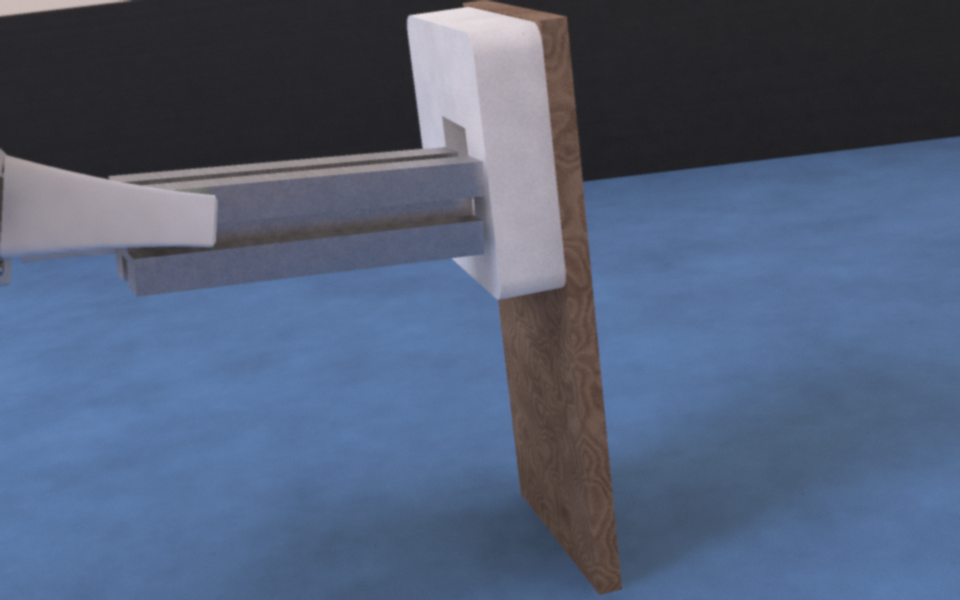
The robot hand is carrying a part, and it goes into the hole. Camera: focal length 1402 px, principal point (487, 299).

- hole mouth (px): (458, 166)
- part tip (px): (464, 199)
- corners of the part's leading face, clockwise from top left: (445, 147), (482, 161), (483, 254), (446, 235)
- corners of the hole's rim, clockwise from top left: (441, 115), (465, 128), (476, 220), (452, 202)
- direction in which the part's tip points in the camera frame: [0.91, -0.12, 0.40]
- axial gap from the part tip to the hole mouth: 4.0 mm
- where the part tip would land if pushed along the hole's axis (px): (476, 197)
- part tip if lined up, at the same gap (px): (447, 168)
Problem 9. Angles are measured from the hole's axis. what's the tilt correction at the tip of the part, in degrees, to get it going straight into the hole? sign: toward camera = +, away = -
+10°
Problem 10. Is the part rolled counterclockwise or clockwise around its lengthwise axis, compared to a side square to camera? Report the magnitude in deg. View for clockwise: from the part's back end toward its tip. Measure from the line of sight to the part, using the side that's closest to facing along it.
13 degrees clockwise
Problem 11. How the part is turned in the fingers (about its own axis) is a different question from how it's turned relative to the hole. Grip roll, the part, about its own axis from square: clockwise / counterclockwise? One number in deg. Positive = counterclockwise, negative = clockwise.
-16
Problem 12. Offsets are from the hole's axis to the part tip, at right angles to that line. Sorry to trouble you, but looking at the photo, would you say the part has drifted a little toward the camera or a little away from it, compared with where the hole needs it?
toward
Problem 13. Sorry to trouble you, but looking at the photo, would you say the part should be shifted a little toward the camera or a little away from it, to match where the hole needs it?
away
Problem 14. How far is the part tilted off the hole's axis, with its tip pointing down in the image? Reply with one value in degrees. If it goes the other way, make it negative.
+4
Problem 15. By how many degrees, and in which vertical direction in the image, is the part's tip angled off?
4° down
